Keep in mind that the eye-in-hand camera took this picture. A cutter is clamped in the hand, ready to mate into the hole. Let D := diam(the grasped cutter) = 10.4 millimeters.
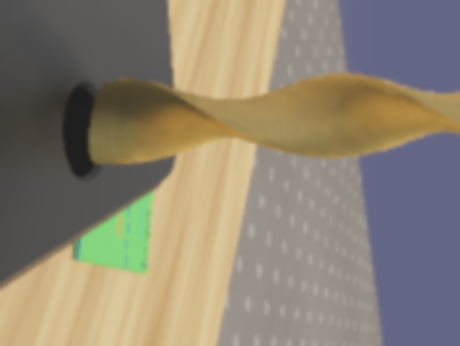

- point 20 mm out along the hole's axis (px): (254, 123)
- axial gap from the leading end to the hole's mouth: 1 mm
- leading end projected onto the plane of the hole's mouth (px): (90, 122)
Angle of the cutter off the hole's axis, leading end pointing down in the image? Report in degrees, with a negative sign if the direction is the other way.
-1
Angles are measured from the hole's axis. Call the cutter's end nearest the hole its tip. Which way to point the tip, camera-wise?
Toward the camera.
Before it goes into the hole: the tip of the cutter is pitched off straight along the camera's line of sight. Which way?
Away from the lens
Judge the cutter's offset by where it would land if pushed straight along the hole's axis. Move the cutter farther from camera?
No
